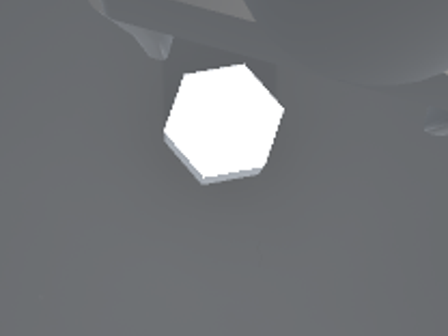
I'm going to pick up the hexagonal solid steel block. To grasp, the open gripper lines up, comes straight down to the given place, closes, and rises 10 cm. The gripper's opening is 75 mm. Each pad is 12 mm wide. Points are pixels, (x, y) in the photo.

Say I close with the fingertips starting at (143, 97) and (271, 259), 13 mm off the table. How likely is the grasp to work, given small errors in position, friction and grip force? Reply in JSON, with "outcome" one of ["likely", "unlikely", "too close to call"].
{"outcome": "unlikely"}
